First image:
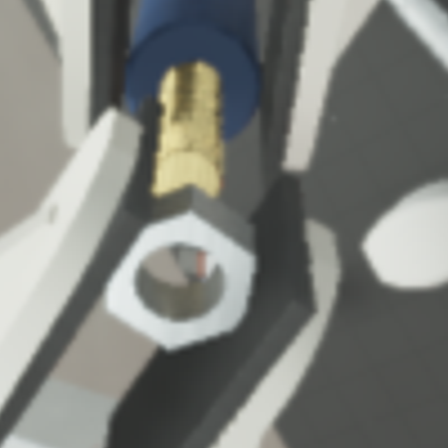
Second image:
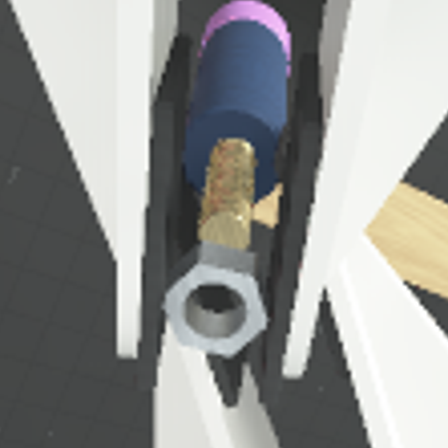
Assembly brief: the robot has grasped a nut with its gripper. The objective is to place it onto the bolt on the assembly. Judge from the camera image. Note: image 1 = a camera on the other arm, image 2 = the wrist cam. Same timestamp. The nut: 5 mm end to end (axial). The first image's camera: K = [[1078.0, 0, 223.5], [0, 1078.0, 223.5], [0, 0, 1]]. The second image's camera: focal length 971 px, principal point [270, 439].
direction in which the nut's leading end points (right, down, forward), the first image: [0.00, -0.47, 0.88]
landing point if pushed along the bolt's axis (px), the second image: [223, 236]
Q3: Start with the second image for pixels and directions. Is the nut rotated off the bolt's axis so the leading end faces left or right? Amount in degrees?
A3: 0°
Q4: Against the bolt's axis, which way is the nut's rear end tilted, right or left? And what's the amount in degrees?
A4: 0°
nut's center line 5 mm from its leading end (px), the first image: [179, 282]
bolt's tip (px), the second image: [224, 236]
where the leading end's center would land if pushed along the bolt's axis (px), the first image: [186, 181]
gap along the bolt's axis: 11.0 mm
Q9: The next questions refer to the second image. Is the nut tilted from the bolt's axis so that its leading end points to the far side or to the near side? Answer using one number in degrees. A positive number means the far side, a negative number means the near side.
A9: 0
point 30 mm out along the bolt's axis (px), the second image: [205, 392]
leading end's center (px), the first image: [182, 247]
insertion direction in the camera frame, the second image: [0.02, -0.62, 0.78]
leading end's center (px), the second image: [218, 285]
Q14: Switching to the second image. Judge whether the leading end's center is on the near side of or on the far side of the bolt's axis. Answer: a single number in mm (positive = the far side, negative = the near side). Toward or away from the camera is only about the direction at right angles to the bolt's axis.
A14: 0.1
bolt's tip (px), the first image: [186, 182]
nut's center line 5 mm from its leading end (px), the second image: [215, 311]
